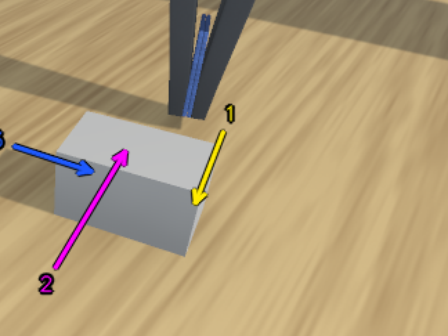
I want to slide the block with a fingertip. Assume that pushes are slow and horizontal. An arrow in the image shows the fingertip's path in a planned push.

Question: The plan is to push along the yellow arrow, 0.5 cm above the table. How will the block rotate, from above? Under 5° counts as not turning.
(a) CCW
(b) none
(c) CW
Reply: c

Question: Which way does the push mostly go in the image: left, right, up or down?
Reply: down

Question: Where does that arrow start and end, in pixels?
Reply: From (223, 132) to (195, 202)
